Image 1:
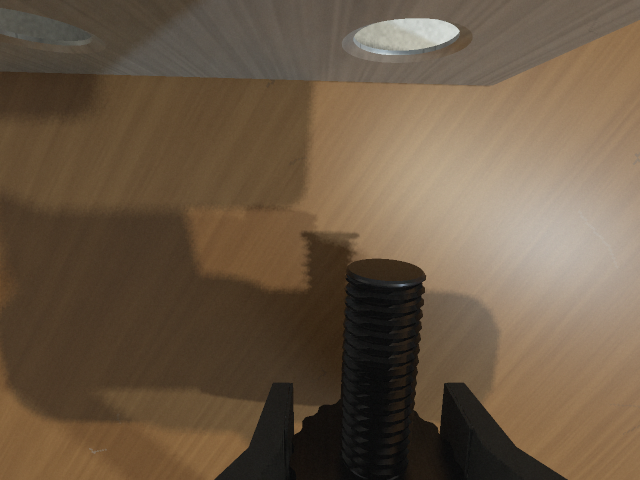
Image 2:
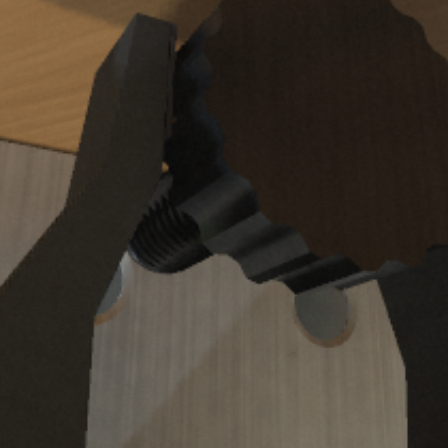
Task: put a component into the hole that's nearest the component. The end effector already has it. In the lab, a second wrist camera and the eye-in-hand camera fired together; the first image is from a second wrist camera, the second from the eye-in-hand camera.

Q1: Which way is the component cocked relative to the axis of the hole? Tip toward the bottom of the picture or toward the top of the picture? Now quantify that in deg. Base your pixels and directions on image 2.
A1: 0.2 degrees up
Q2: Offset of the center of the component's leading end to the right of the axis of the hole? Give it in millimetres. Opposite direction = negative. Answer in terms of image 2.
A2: 0.6
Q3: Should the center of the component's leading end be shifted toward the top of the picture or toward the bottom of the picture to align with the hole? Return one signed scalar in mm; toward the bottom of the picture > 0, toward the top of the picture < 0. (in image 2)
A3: -0.3
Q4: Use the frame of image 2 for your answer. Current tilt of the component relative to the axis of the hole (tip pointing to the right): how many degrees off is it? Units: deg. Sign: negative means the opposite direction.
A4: 0.5
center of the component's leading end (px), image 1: (385, 268)
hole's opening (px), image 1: (404, 44)
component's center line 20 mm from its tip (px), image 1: (379, 359)
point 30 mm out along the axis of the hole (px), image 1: (391, 217)
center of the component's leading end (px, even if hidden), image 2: (161, 231)
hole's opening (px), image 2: (87, 276)
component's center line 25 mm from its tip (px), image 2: (225, 189)
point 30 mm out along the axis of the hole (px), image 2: (137, 243)
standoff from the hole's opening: 40.2 mm
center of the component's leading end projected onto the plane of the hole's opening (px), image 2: (90, 277)
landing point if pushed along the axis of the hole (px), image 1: (401, 43)
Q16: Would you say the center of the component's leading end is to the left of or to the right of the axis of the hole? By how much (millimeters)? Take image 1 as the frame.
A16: 0.5 mm left
